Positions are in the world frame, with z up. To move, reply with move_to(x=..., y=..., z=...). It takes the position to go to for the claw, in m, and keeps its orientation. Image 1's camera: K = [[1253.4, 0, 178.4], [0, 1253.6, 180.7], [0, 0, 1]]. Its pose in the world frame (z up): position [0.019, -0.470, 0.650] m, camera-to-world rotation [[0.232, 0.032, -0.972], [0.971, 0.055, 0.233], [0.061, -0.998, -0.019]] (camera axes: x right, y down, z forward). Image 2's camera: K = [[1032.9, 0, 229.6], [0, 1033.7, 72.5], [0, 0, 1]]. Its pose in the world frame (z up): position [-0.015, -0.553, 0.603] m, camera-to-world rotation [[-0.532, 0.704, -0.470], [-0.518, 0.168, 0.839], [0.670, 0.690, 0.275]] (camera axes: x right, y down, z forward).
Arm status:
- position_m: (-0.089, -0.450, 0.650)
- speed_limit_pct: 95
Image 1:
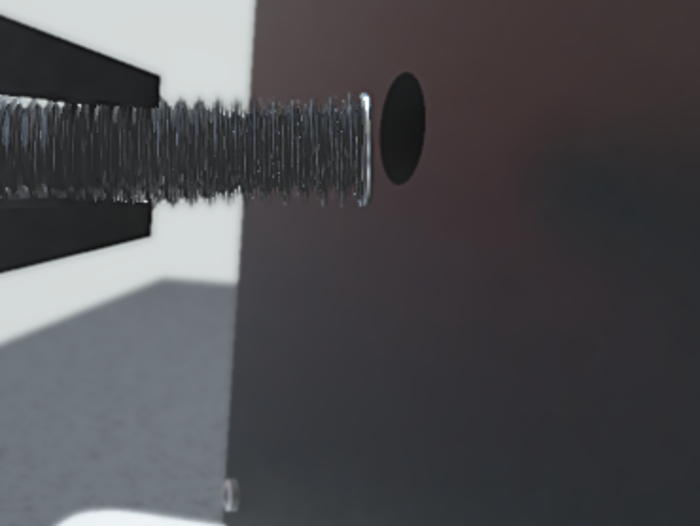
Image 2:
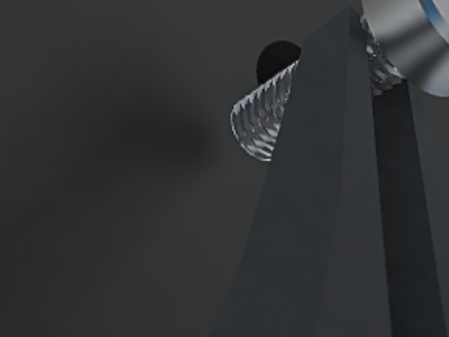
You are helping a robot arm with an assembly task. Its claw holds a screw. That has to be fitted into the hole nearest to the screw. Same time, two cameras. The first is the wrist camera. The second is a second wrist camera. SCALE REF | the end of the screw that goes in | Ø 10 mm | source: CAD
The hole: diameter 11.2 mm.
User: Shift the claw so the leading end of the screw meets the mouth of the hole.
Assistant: move_to(x=-0.105, y=-0.440, z=0.652)
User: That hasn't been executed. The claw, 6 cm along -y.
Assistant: move_to(x=-0.089, y=-0.510, z=0.650)
